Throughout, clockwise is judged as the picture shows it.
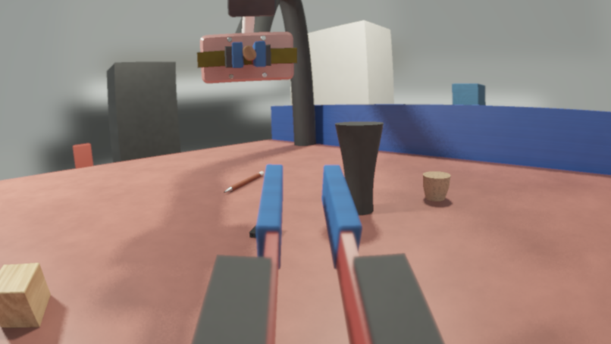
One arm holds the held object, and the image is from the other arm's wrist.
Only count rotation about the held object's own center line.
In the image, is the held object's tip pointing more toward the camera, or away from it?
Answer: toward

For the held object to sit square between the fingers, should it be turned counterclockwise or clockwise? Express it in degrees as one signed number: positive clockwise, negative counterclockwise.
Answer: 25

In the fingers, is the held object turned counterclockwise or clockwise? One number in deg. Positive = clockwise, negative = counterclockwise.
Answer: -25
